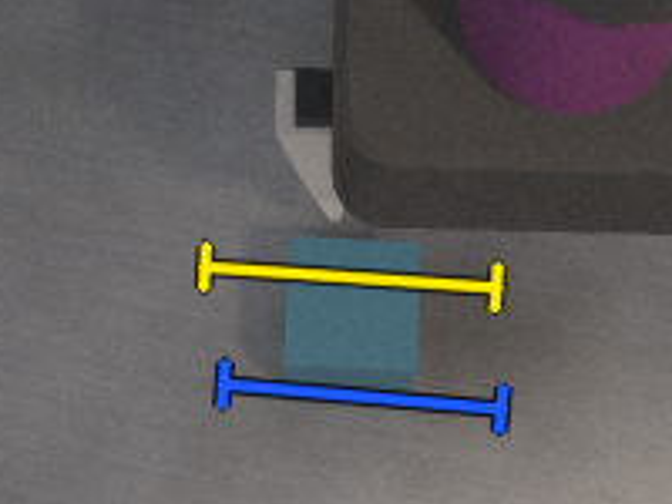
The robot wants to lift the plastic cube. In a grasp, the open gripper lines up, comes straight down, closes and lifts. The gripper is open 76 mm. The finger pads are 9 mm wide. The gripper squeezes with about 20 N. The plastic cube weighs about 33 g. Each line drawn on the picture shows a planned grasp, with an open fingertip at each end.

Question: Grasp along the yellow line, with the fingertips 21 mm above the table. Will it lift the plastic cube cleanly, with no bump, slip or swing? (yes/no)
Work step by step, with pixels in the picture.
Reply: Open fingertips: (205, 267) and (496, 287)
Way in: clear.
The fingers overlap it by 12 mm from their tips.
Width at the pads: 32 mm
Once gripped, the pads press on it head-on.
Weight: about 33 g
Center of mass: (350, 318), 10 mm horizontally from the middle of where it's gripped
The pads can hold that.
Answer: yes
